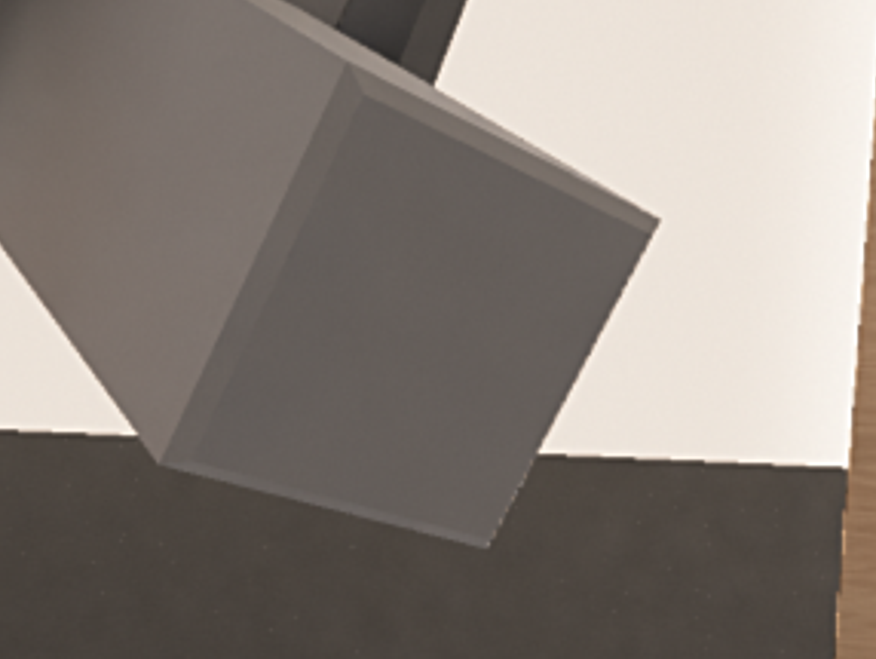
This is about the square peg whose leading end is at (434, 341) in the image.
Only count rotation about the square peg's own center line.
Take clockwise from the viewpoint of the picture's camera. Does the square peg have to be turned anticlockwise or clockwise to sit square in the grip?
clockwise
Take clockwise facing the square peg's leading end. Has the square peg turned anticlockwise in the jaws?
yes
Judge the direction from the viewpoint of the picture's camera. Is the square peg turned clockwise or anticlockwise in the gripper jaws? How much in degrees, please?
19.8° anticlockwise
